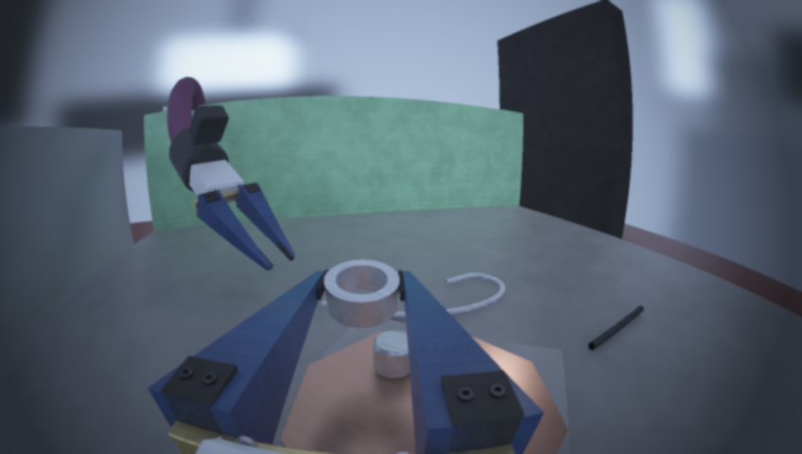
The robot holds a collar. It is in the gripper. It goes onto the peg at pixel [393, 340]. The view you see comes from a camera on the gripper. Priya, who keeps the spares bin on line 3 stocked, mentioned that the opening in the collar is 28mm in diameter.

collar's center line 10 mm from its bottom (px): (362, 290)
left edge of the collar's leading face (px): (327, 303)
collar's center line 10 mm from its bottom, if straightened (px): (361, 288)
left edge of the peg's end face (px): (375, 340)
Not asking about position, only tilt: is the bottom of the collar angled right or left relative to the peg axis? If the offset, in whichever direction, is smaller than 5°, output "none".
none
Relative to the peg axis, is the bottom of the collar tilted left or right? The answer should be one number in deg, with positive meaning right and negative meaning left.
-1
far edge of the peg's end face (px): (392, 330)
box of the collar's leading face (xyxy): [327, 284, 397, 328]
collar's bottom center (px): (362, 304)
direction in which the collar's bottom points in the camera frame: [-0.03, 0.91, 0.42]
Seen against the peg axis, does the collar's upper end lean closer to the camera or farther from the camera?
closer
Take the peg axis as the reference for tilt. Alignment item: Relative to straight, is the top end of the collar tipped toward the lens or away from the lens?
The top end is tipped 9° toward the lens.
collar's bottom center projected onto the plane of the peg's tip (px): (364, 341)
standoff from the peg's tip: 26.6 mm
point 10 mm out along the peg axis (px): (393, 327)
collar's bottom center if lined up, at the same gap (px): (394, 303)
